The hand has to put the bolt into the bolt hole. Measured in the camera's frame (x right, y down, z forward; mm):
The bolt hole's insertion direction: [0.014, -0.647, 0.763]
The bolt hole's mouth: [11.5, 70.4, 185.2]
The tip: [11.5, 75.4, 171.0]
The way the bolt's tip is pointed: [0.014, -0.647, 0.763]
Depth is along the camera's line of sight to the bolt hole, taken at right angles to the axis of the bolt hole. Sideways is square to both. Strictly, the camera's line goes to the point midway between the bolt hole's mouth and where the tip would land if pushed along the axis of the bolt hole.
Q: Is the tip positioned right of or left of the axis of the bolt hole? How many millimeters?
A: 1 mm right
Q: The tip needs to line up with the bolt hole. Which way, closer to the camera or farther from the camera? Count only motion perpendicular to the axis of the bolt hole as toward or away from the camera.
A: farther
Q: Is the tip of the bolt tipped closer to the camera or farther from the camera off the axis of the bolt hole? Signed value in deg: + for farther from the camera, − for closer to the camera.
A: 0.0
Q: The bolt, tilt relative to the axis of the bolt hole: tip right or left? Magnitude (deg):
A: 0.0°
